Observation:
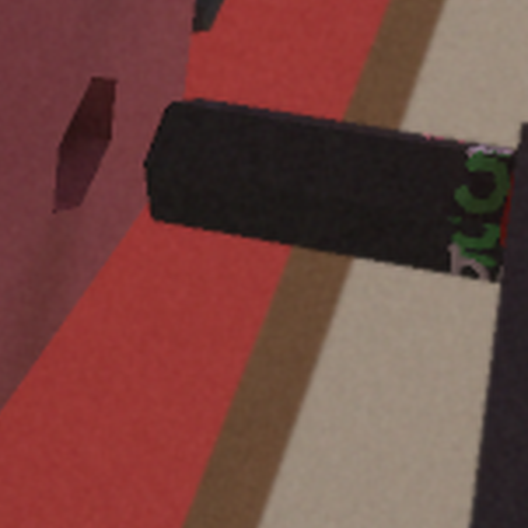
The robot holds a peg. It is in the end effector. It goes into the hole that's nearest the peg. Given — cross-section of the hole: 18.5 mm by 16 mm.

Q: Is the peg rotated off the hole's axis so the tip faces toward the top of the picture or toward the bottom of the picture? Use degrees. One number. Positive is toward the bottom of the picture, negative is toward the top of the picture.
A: 4

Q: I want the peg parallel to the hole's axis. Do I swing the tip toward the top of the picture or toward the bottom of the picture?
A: Up

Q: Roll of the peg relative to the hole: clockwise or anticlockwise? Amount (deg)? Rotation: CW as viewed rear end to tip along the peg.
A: 5 deg anticlockwise

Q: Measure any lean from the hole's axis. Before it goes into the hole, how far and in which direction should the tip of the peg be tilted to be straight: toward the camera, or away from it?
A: 10° toward the camera

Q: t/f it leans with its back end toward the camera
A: true
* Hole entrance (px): (86, 143)
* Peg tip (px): (170, 156)
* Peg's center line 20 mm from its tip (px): (327, 183)
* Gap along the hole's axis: 10.5 mm
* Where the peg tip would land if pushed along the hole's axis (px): (87, 135)
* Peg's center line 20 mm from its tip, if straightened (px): (331, 198)
